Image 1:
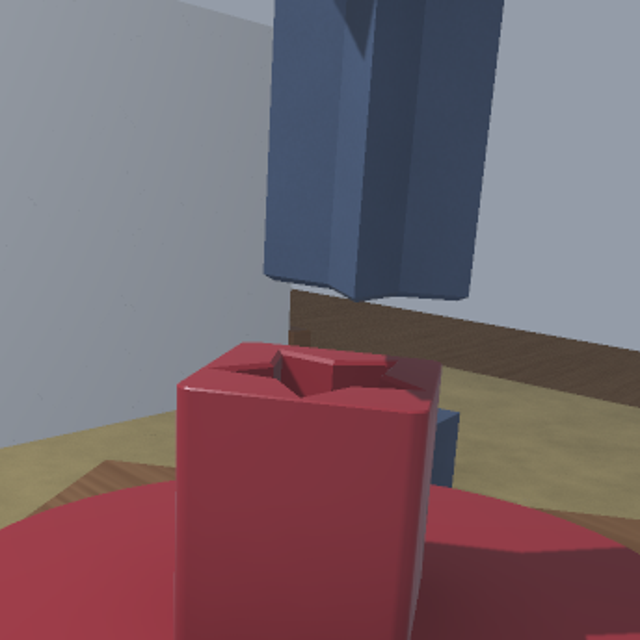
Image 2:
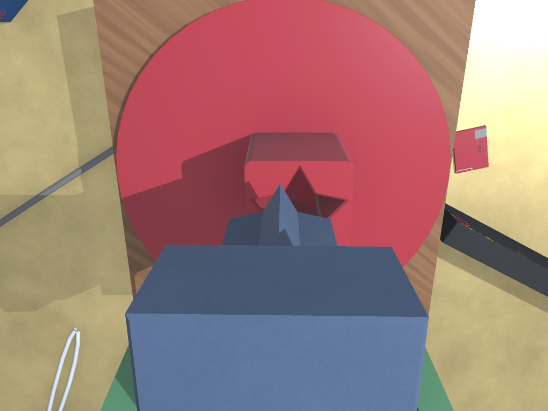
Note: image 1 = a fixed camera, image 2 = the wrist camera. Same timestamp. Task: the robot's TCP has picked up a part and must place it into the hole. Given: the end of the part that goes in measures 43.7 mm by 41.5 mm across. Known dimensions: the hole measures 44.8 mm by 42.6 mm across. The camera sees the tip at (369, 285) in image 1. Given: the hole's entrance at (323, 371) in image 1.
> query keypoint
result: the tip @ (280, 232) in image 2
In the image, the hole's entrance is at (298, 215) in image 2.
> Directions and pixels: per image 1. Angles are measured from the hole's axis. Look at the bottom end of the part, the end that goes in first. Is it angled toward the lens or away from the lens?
away
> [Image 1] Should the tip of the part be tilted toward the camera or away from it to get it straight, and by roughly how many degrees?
Toward the camera, 3°
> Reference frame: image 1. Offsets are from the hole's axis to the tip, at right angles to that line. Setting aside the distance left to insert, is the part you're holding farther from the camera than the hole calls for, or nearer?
Nearer
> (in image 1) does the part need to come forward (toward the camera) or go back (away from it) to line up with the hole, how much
back, 1 mm
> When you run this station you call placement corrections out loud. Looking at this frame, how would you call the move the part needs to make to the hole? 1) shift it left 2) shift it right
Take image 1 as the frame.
1
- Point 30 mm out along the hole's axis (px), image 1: (331, 236)
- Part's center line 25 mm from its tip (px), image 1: (379, 166)
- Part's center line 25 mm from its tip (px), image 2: (279, 257)
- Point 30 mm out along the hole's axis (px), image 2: (301, 242)
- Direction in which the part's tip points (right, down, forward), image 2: [0.02, -0.33, 0.94]
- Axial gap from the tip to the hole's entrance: 20 mm
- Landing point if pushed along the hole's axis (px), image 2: (279, 214)
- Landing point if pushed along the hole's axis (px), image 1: (362, 376)
